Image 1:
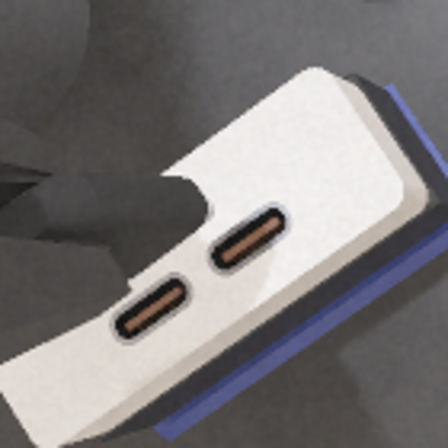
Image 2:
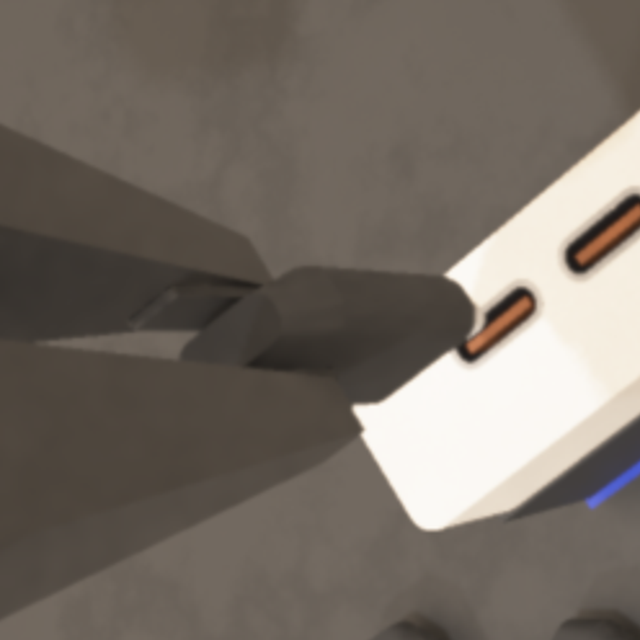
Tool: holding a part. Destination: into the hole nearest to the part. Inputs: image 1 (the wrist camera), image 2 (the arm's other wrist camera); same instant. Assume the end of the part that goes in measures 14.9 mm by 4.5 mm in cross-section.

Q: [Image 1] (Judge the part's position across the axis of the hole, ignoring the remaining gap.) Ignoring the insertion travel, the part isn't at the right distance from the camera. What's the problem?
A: It's too far from the camera.
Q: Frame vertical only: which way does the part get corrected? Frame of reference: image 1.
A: Toward the bottom
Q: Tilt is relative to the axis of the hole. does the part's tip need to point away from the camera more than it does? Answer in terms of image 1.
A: yes
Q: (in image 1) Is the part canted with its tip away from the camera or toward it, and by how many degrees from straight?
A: Tip toward the camera, 6°
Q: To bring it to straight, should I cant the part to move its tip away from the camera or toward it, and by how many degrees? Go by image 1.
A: Tip away from the camera, 6°
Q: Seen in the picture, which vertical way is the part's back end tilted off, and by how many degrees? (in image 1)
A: Down, 2°
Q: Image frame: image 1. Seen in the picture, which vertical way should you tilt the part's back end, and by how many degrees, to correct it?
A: Up, 2°
